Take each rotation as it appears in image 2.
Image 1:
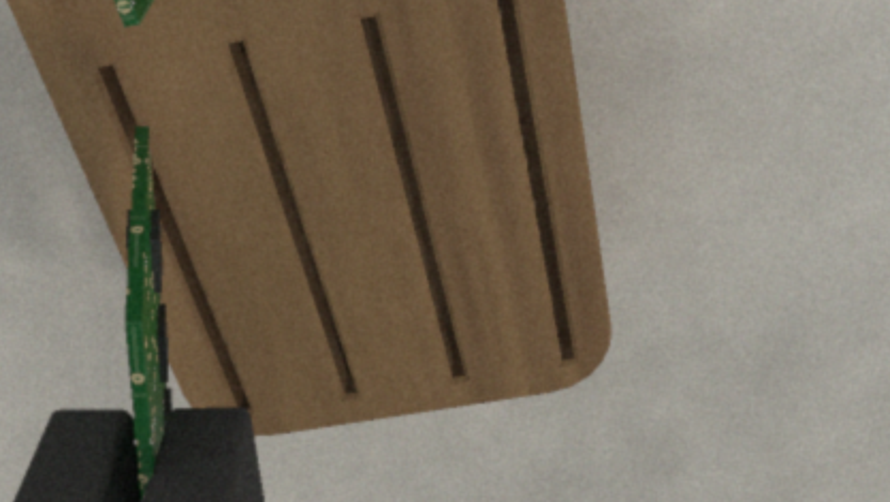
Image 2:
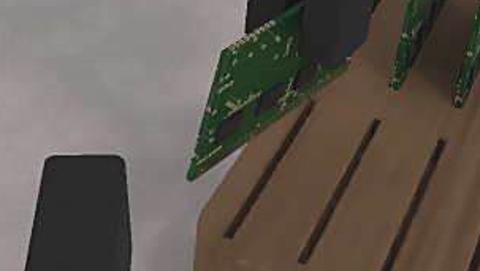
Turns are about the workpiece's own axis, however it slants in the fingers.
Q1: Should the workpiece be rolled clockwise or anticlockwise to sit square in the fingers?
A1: anticlockwise
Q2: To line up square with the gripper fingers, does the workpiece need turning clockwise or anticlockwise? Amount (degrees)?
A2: anticlockwise, 7°
